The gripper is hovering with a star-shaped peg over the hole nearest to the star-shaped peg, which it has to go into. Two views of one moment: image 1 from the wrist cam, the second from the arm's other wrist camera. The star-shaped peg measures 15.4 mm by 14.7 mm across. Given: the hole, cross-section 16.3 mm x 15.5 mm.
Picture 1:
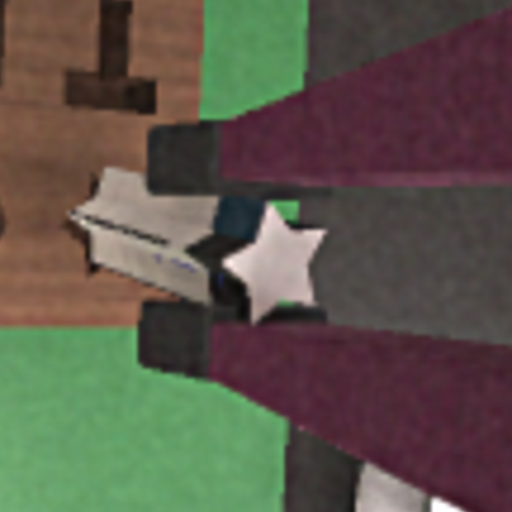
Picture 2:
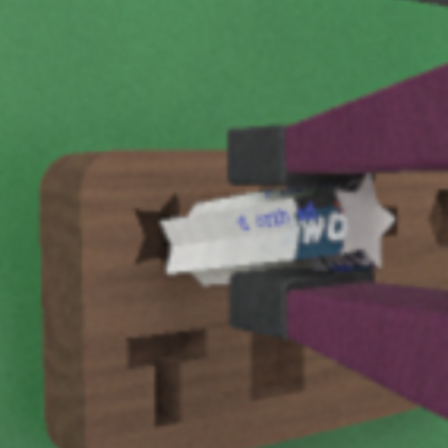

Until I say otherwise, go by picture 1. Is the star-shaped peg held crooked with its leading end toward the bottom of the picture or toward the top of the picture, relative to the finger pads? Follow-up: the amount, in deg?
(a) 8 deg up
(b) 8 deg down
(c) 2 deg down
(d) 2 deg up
a
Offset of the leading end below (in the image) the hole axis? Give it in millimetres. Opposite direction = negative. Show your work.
Leading end at (113, 216), hole at (105, 227)
Gap along the axis ≈ 5.0 mm
Pushed straight in, it lands at (95, 216)
Its miss has a component of 11.4 px toward the top of the picture
Scale that way ≈ 6.17 px/mm
Offset = 11.4 / 6.17 = 1.8 mm
Final answer: -1.8
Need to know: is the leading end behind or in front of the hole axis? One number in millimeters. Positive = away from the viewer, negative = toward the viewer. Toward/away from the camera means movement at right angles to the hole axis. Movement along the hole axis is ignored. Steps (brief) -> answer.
Picture 1: leading end at (113, 216), hole at (105, 227)
Picture 2: leading end at (190, 245), hole at (166, 235)
Let g be the gap along the axis, d the offset away from picture 1's camera, and s the offset downward in picture 1
s ≈ -1.9 mm
In picture 1 it looks 1.2 mm out along the axis: 0.58 g + 0.81 d + 0.01 s = 1.2
In picture 2 it looks 4.7 mm out along the axis: 0.56 g - 0.82 d - 0.11 s = 4.7
Solving: g = 5.0 mm, d = -2.1 mm
Final answer: -2.1
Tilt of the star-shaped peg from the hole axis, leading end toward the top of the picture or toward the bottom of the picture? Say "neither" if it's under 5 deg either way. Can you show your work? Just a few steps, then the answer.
Leading end at (113, 216)
30 mm back along its center line: (222, 248)
If it were straight, that would be at (245, 218)
The difference has a component of 30.7 px toward the bottom of the picture
At about 7.52 px/mm, that's 30.7 / 7.52 = 4.1 mm
Its tail end leans asin(4.1 / 30) = 8° that way, so its leading end points toward the top of the picture
Final answer: Up
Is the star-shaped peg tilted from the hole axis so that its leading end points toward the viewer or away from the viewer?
Away
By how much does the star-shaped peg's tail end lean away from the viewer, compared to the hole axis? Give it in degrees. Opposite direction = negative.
-7
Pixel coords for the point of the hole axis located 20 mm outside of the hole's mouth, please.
(184, 230)
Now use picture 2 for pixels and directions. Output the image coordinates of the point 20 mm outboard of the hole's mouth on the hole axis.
(229, 240)
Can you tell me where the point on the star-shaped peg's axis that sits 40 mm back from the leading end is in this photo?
(356, 221)
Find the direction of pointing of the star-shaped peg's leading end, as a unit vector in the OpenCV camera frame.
[-0.54, 0.10, 0.84]
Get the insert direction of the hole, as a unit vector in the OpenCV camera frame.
[-0.45, -0.04, 0.89]
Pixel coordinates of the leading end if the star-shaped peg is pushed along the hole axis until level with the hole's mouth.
(175, 244)
